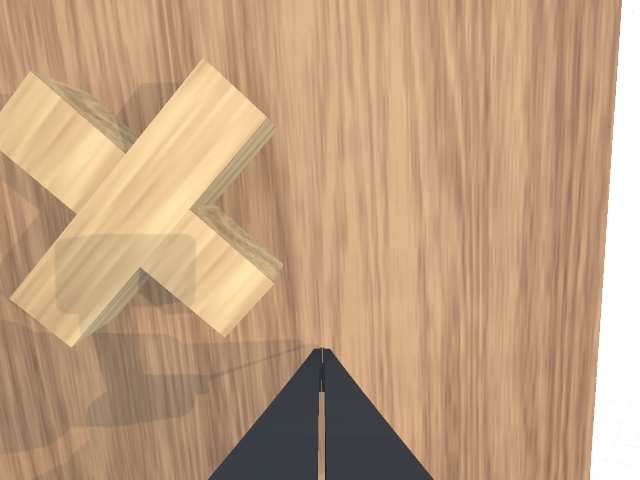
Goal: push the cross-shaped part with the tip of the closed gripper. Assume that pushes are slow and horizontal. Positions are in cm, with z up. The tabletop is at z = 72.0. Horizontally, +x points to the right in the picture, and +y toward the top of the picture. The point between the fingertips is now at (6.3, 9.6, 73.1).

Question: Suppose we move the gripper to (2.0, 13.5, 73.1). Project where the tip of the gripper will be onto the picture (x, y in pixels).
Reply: (221, 264)

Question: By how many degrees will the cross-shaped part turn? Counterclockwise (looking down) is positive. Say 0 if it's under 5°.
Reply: 0

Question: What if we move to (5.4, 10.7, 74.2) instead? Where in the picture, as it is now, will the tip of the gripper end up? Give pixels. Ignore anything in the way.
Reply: (299, 337)

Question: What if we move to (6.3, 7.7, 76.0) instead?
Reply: (321, 433)
